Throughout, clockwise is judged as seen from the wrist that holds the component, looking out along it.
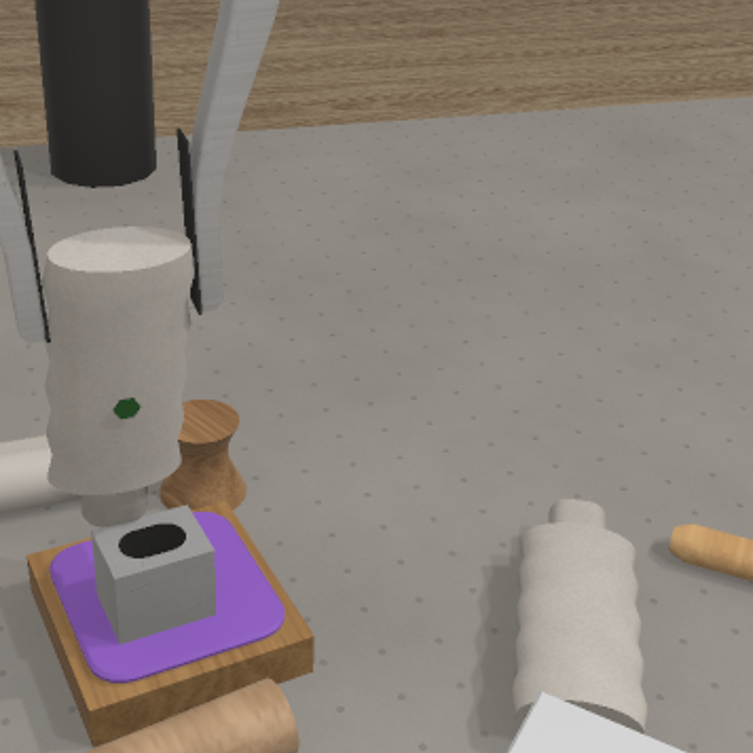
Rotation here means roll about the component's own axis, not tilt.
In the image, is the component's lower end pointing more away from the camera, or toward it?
away
